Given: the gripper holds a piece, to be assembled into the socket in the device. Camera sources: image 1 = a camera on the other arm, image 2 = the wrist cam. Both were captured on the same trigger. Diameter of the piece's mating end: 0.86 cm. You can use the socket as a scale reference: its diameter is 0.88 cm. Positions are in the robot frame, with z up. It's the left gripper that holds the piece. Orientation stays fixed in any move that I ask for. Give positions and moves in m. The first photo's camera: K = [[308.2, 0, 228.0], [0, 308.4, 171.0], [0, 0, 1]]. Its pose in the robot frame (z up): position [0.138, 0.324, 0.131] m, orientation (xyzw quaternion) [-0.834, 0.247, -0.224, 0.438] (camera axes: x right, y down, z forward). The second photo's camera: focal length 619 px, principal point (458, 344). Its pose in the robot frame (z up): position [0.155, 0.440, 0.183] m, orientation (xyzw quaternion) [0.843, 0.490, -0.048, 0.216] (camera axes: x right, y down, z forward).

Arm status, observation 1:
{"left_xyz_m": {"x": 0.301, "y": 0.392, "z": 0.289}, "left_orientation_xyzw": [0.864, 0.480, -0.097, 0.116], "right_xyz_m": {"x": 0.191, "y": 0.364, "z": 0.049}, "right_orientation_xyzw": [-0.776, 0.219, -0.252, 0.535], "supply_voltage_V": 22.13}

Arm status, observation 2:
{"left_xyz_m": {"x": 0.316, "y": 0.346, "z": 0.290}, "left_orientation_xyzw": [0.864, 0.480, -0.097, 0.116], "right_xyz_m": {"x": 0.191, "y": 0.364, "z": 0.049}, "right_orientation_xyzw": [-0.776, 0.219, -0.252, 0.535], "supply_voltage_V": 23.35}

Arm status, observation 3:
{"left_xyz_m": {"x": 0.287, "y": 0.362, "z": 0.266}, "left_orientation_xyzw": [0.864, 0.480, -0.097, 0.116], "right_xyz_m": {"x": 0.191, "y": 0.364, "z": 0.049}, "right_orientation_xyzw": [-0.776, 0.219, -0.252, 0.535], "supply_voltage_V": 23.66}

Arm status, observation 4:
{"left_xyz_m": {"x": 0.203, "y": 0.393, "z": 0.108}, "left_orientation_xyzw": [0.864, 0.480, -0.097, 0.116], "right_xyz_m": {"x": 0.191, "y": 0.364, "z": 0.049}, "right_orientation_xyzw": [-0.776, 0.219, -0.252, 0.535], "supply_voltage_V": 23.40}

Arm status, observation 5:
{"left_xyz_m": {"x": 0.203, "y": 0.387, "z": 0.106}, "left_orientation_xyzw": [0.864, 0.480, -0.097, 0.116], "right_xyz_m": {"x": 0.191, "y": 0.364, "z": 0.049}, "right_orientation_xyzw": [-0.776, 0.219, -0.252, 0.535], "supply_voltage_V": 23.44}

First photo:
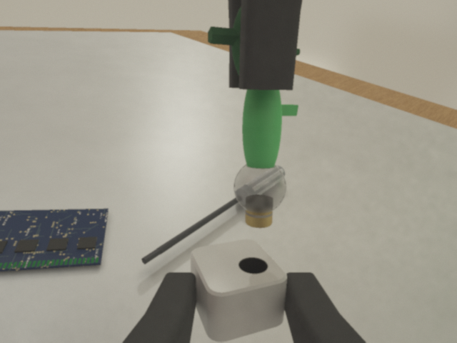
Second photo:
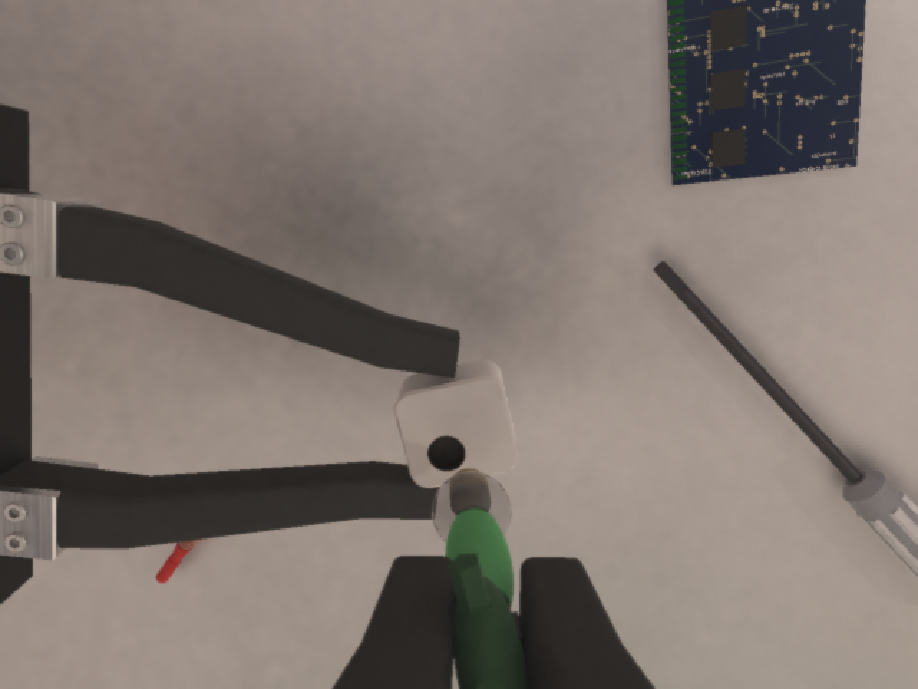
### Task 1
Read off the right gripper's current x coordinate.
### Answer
0.191
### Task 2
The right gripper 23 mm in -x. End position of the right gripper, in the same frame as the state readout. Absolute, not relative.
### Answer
{"x": 0.168, "y": 0.364, "z": 0.049}
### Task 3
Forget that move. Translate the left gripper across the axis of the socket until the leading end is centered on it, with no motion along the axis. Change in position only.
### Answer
{"x": -0.005, "y": -0.003, "z": 0.001}
